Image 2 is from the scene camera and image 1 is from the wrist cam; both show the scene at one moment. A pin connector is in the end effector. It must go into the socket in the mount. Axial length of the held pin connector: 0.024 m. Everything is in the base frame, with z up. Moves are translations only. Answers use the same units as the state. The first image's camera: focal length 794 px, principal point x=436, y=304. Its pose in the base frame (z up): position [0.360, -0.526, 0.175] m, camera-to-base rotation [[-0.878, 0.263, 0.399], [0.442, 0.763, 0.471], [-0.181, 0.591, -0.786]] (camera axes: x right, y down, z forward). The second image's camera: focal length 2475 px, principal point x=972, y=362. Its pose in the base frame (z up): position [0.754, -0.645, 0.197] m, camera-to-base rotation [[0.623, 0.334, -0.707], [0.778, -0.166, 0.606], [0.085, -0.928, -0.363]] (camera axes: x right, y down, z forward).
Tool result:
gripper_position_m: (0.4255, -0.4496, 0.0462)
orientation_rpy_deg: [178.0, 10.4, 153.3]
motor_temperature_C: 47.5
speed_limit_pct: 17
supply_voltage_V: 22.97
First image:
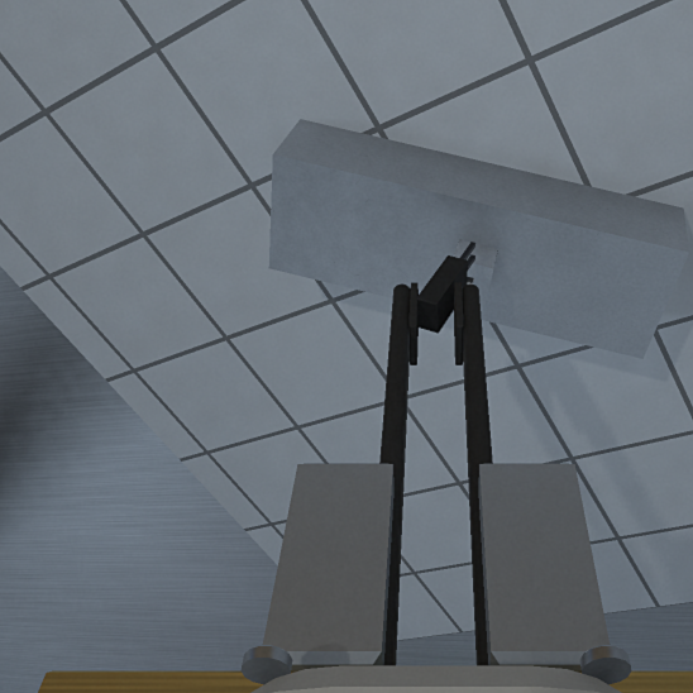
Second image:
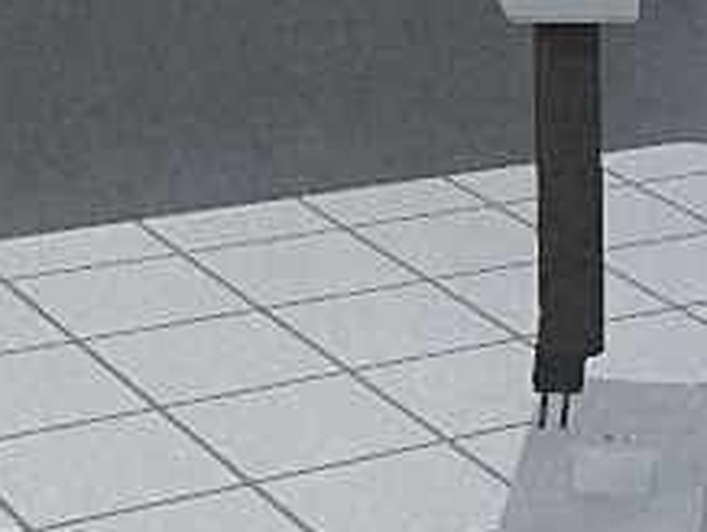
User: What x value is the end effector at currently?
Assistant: 0.4255 m
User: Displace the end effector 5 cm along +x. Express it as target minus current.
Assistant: (0.0500, 0.0000, 0.0000)
